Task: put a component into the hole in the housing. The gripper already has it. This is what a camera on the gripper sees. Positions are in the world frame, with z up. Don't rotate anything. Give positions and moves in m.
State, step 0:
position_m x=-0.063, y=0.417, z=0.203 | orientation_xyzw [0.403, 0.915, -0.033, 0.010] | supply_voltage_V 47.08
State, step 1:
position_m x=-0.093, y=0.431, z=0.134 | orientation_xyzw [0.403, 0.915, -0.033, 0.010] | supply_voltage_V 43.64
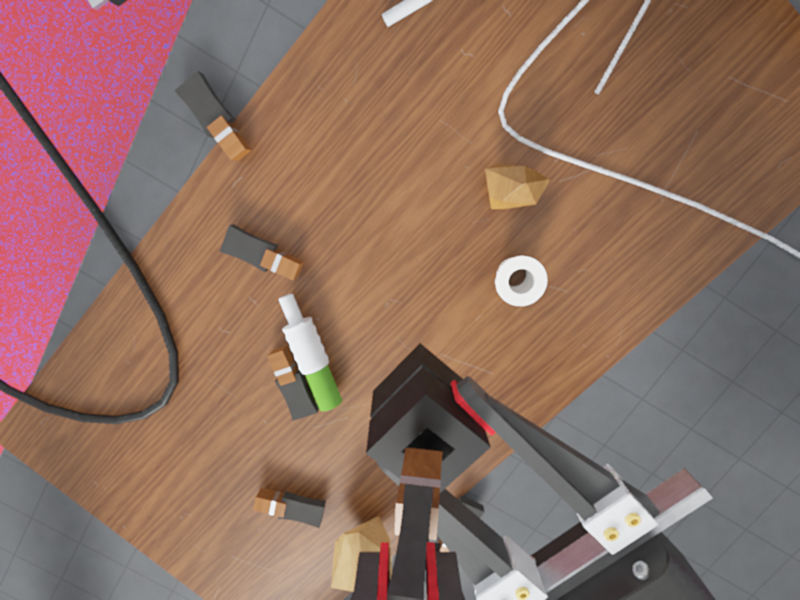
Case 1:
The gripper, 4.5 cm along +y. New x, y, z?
x=-0.093, y=0.476, z=0.134
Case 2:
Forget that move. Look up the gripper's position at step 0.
x=-0.063, y=0.417, z=0.203
